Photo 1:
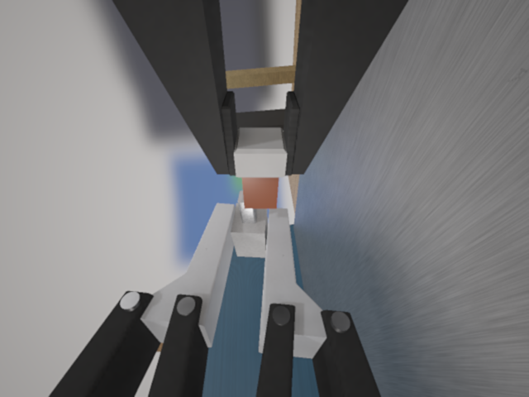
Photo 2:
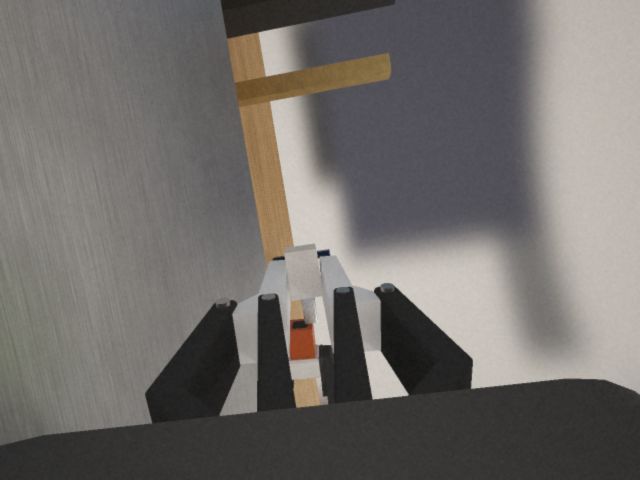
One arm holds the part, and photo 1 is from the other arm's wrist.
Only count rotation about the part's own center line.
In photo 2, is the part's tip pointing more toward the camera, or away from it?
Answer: away
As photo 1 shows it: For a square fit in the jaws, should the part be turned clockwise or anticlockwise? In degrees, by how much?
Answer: 0°
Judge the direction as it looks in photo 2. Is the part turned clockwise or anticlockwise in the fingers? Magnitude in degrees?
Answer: 0°
